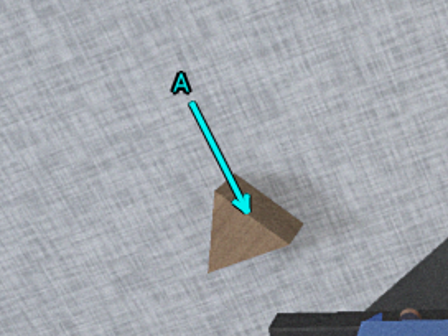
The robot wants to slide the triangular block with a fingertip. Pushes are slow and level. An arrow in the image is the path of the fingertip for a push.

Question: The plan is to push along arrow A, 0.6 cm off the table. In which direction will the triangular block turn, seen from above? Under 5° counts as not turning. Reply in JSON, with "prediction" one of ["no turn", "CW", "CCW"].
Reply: {"prediction": "no turn"}
